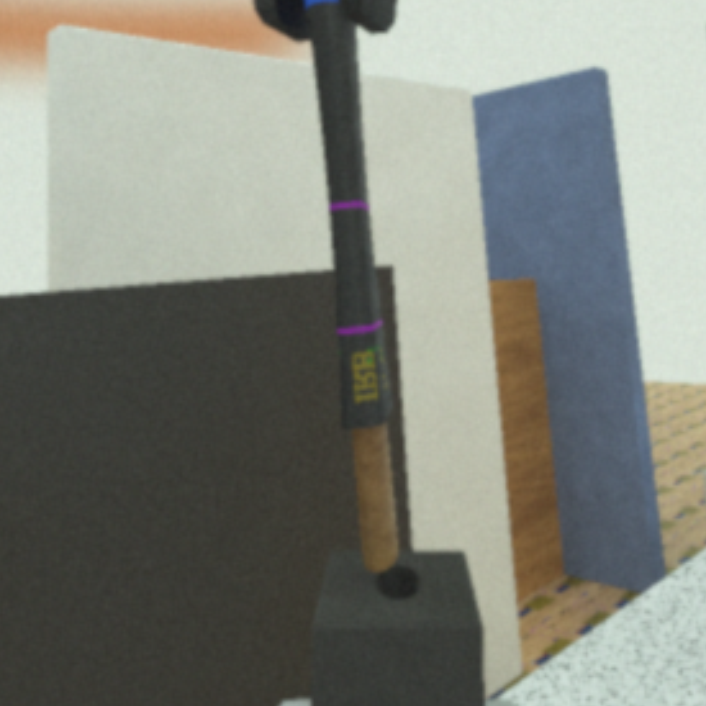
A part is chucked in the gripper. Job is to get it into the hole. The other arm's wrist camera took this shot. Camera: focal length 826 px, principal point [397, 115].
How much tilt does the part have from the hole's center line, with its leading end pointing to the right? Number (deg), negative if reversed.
6
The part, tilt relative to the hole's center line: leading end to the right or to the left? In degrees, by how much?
6° right
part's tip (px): [381, 557]
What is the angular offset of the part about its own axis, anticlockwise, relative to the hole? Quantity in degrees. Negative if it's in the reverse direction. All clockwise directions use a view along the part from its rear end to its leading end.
-4
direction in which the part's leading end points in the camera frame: [0.10, 0.98, -0.17]
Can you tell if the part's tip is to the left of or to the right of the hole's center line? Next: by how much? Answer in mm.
1.7 mm left
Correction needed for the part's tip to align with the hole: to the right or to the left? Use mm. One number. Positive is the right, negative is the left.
1.7
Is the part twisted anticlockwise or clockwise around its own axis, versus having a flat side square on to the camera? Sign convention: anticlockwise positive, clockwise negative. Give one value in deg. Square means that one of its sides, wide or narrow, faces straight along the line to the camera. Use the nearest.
-7
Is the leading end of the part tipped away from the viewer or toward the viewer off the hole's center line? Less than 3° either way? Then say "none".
none
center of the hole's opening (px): [397, 581]
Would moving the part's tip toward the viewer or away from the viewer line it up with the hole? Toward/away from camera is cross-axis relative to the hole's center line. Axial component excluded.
toward
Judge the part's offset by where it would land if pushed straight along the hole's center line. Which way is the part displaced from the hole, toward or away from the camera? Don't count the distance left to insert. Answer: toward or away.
away
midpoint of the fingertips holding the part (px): [326, 28]
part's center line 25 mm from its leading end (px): [358, 303]
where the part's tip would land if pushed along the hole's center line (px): [381, 577]
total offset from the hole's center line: 2.1 mm
